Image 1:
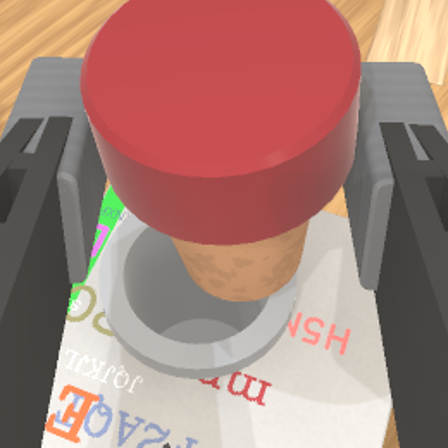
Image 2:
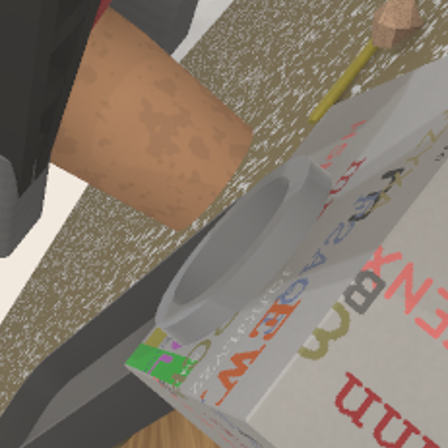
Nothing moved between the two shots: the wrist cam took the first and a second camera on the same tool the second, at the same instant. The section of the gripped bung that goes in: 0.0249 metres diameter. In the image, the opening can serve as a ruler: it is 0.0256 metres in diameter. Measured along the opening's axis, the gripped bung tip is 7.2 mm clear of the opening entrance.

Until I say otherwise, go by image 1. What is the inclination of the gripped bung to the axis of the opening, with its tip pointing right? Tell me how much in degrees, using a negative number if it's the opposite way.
+5.2
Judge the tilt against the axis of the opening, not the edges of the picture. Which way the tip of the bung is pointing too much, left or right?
It points too much to the right.
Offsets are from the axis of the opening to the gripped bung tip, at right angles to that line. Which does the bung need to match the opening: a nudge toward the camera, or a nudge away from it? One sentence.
It needs a nudge toward the camera.
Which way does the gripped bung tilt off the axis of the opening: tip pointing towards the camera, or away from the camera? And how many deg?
0.3° towards
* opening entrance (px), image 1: [197, 272]
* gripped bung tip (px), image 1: [242, 246]
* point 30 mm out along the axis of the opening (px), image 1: [194, 171]
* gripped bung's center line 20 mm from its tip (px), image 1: [233, 176]
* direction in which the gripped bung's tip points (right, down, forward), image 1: [0.10, 0.65, 0.76]
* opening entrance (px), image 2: [229, 240]
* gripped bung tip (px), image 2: [212, 179]
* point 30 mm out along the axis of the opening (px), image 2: [76, 114]
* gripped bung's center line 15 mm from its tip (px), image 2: [133, 124]
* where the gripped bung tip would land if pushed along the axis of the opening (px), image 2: [248, 209]
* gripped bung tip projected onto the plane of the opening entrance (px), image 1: [241, 268]
